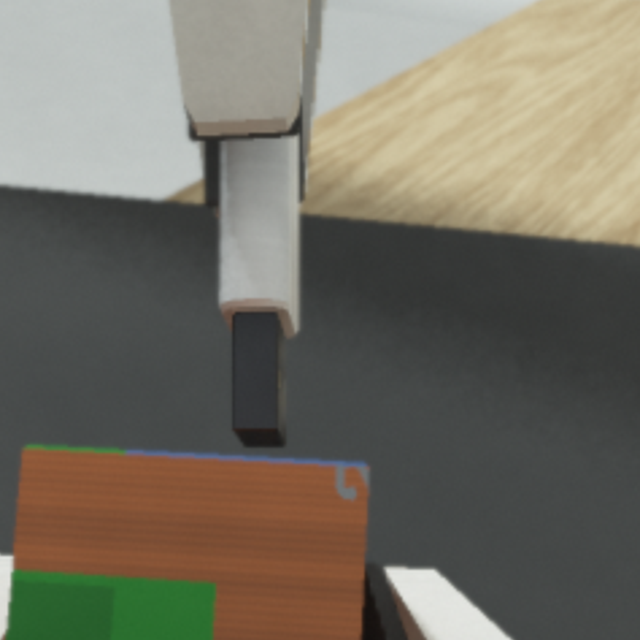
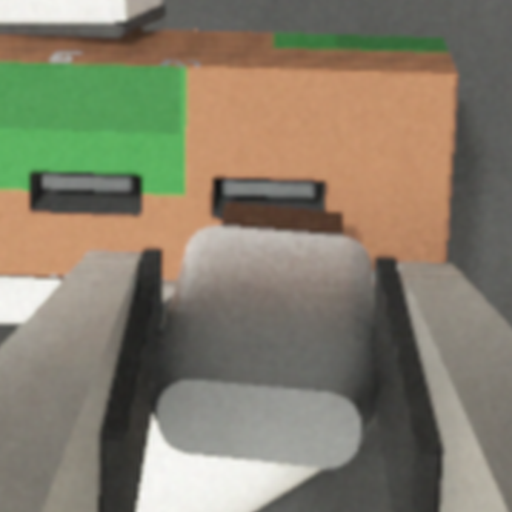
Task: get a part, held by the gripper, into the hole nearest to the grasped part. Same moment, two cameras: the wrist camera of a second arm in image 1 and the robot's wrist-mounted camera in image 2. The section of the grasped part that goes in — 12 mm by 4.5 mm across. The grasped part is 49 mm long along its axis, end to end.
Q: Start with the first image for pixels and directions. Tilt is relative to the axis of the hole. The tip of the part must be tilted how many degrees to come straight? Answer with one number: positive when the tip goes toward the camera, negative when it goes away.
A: +2°
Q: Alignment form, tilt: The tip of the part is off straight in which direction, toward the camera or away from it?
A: The tip is off straight by 2° away from the camera.
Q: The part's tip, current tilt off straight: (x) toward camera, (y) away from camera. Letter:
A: y
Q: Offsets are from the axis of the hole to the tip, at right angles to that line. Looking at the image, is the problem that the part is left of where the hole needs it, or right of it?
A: It's left of it.
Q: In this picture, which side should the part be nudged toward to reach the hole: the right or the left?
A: It should be nudged toward the right.
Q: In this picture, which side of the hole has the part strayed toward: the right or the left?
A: It has strayed toward the left.
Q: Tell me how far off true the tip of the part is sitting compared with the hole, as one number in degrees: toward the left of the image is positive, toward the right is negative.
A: -3°
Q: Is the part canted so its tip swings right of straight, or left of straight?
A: Right
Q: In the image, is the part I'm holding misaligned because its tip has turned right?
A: Yes
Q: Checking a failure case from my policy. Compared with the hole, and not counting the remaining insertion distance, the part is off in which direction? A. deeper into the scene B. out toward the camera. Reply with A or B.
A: A
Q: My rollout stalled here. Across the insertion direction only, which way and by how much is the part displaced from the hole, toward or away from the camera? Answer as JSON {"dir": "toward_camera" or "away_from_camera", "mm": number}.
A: {"dir": "away_from_camera", "mm": 1}
